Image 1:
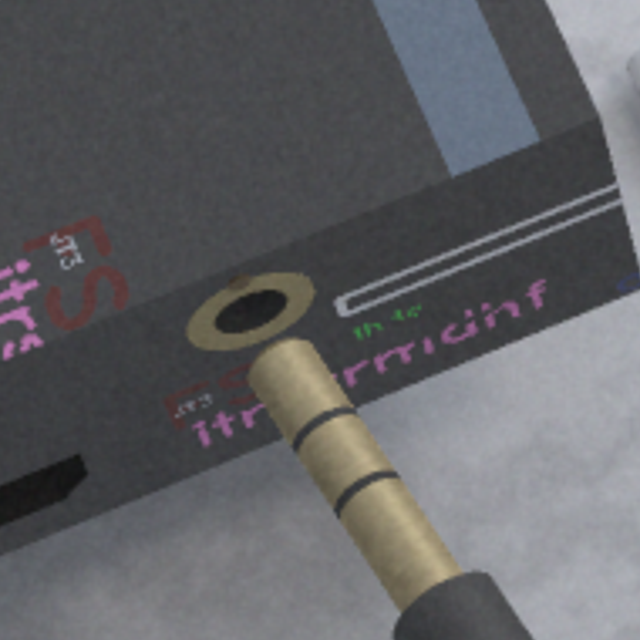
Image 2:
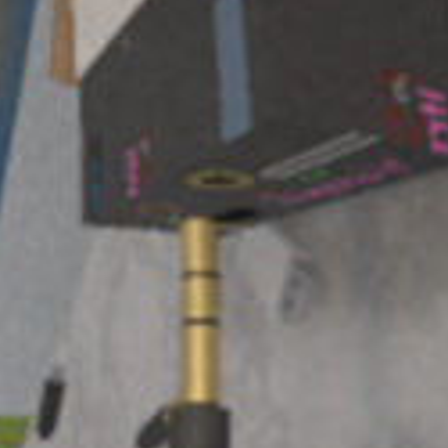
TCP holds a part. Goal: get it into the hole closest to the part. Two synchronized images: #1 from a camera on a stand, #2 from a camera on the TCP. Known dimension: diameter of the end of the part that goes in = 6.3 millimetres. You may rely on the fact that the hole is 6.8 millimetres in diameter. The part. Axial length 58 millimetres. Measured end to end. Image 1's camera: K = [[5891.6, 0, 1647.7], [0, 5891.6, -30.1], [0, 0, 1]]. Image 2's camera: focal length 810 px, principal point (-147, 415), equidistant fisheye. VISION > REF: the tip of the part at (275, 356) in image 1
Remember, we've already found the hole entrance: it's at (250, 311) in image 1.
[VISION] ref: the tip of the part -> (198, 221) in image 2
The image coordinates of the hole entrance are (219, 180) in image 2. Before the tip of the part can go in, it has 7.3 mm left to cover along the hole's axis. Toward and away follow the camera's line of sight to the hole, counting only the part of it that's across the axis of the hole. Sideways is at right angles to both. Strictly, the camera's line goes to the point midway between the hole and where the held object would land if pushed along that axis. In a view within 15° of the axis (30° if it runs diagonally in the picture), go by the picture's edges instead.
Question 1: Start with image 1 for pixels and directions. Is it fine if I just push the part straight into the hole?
No. Tilt the part's tail end 9 degrees left, pivoting on its tip. Shift the part 4 mm to the far side. Then slide it straight in.
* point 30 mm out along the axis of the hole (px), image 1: (369, 590)
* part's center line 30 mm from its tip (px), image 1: (443, 610)
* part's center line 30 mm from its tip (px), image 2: (200, 409)
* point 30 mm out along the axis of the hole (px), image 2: (218, 364)
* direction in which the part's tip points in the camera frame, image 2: [0.06, -0.99, 0.08]
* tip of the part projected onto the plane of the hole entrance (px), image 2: (197, 177)
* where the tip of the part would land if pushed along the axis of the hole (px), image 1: (246, 289)
